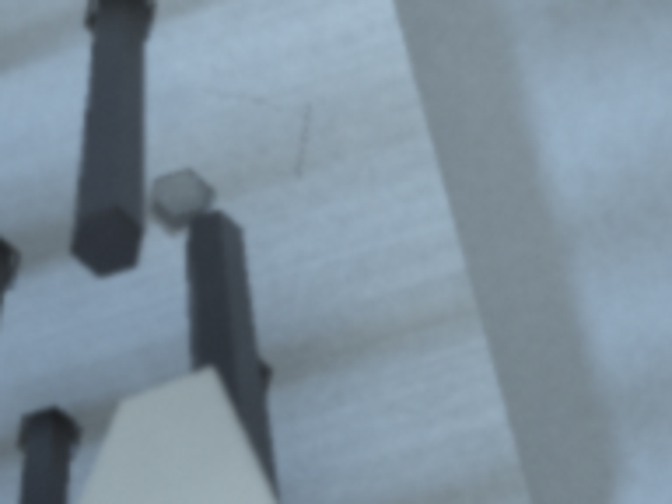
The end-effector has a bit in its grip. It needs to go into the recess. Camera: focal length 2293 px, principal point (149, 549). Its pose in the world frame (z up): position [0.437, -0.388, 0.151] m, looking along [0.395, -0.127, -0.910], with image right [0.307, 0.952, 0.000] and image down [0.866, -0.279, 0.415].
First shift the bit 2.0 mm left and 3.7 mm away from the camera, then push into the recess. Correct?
Yes. It's already straight, so go ahead.
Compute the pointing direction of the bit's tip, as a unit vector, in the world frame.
[0.00, 0.00, -1.00]
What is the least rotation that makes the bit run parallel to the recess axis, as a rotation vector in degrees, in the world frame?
[0, 0, 0]
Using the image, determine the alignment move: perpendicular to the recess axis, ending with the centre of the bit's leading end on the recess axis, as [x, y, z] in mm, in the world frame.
[3.1, -2.9, 0.0]
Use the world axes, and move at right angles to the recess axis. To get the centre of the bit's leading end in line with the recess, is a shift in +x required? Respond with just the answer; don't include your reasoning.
Yes
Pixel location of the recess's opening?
(181, 203)
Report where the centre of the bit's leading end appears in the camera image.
(213, 236)
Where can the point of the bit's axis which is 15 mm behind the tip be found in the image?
(219, 310)
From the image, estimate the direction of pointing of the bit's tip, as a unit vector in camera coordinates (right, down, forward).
[0.00, -0.42, 0.91]
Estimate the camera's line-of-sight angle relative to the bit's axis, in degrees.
17
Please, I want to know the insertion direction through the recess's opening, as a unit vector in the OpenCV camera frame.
[0.00, -0.42, 0.91]
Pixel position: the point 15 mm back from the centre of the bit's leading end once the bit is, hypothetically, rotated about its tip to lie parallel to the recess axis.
(219, 310)
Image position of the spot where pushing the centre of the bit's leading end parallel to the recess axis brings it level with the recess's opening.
(205, 152)
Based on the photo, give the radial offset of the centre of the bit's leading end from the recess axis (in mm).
4.2
